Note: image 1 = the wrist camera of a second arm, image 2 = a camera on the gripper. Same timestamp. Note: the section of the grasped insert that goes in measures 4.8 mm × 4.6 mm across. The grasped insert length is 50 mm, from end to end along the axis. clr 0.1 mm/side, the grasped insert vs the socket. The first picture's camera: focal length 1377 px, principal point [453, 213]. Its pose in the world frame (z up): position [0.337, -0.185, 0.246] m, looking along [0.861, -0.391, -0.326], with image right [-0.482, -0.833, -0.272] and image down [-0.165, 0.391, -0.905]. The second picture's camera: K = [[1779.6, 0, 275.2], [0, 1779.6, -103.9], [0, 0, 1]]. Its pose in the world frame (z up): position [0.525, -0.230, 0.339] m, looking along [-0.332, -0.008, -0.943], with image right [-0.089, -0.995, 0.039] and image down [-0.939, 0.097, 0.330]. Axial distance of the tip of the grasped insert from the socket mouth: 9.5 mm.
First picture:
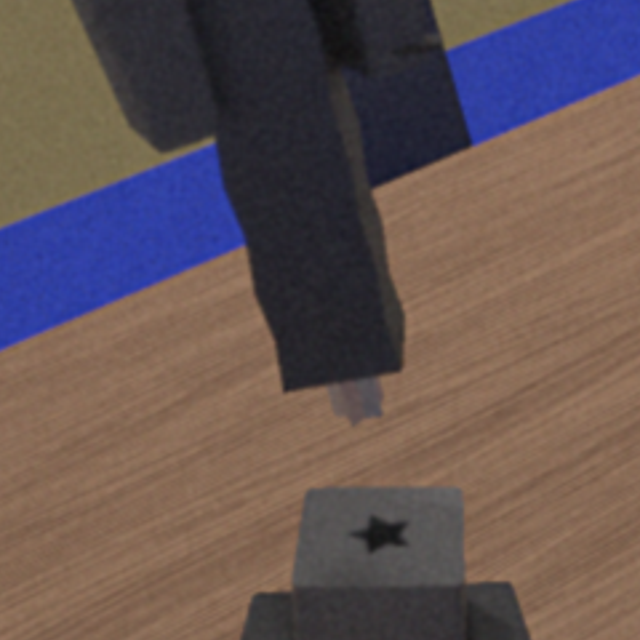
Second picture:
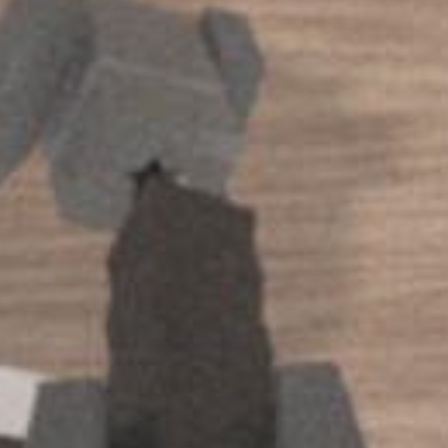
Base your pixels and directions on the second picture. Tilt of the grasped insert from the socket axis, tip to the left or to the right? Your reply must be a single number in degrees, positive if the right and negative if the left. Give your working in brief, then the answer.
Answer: Tip at [178, 195]
30 mm back along its center line: [189, 416]
If it were straight, that would be at [258, 431]
The difference has a component of 60.2 px to the left
At about 12.92 px/mm, that's 60.2 / 12.92 = 4.7 mm
Its tail end leans asin(4.7 / 30) = 9° that way, so its tip points to the right
=> 9
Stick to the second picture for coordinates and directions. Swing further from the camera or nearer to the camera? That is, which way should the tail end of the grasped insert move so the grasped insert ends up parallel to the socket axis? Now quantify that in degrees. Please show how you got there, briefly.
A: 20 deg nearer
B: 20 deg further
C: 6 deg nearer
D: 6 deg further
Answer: If it were straight, the grasped insert would be seen about 40° from end-on
It's seen about 34° from end-on
Its tail end leans 40 - 34 = 6° nearer to the camera, so its tip points further from the camera
=> D
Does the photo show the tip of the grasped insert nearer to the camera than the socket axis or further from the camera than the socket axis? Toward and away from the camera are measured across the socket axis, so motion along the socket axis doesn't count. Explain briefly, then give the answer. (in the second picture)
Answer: The second picture: tip at [178, 195], socket at [152, 180]
The first picture: tip at [362, 411], socket at [381, 533]
Let g be the gap along the axis, d the offset away from the second picture's camera, and s the offset to the right in the second picture
s ≈ 1.9 mm
In the second picture it looks 2.1 mm out along the axis: 0.63 g + 0.77 d - 0.01 s = 2.1
In the first picture it looks 10.7 mm out along the axis: 0.8 g - 0.48 d + 0.35 s = 10.7
Solving: g = 9.5 mm, d = -5.0 mm
=> Nearer
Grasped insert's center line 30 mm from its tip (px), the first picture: [279, 101]
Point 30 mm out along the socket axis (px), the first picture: [372, 225]
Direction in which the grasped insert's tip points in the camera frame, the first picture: [0.20, 0.90, 0.40]
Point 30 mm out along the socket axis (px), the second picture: [222, 397]
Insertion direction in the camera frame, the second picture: [-0.25, -0.47, 0.84]
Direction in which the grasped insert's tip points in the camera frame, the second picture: [-0.08, -0.42, 0.90]
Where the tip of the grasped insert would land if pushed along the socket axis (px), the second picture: [158, 135]
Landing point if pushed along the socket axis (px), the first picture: [365, 500]
